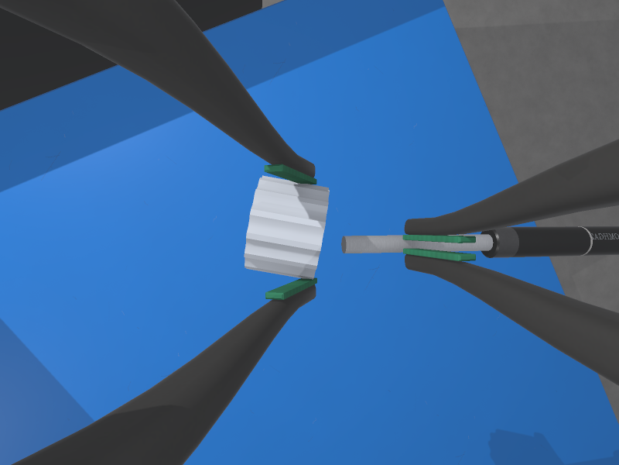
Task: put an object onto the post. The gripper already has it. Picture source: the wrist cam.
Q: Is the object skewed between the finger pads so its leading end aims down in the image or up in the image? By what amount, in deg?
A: 11° down
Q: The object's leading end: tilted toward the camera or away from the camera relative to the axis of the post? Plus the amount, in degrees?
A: 8° toward
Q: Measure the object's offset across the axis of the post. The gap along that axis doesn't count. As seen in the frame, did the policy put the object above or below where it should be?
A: Above
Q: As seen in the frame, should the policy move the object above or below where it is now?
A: Below
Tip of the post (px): (343, 244)
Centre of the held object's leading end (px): (320, 234)
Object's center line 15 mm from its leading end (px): (277, 226)
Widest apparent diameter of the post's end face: 18 px
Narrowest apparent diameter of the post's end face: 5 px
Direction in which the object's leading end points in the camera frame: [0.98, 0.18, 0.03]
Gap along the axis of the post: 8.3 mm
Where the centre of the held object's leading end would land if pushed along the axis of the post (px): (343, 233)
